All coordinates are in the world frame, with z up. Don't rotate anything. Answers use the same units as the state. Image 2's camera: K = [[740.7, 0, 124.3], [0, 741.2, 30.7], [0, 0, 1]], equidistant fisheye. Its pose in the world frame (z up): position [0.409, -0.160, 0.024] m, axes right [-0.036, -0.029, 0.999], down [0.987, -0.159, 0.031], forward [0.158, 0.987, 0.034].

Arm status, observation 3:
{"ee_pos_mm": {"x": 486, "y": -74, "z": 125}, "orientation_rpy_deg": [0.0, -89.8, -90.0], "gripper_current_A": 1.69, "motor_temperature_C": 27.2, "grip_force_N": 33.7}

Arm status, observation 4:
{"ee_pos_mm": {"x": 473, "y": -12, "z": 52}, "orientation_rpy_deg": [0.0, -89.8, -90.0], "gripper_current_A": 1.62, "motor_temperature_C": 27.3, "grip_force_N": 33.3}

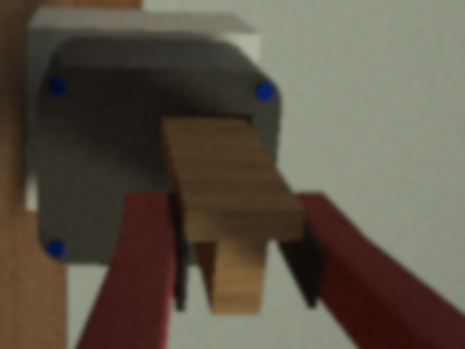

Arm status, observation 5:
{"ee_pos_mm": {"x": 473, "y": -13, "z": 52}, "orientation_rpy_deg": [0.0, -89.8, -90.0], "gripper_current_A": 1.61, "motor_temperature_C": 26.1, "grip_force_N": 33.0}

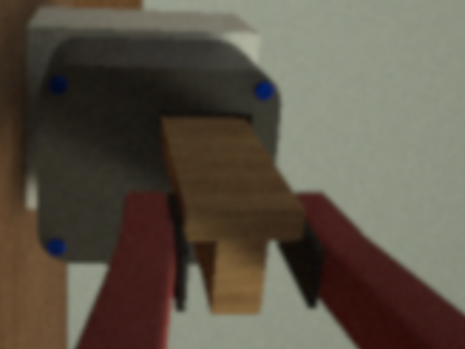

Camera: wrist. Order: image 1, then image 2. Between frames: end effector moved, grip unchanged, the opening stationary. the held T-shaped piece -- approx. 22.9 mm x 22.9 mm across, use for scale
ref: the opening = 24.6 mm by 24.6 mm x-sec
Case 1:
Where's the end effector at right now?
{"x": 473, "y": -13, "z": 52}
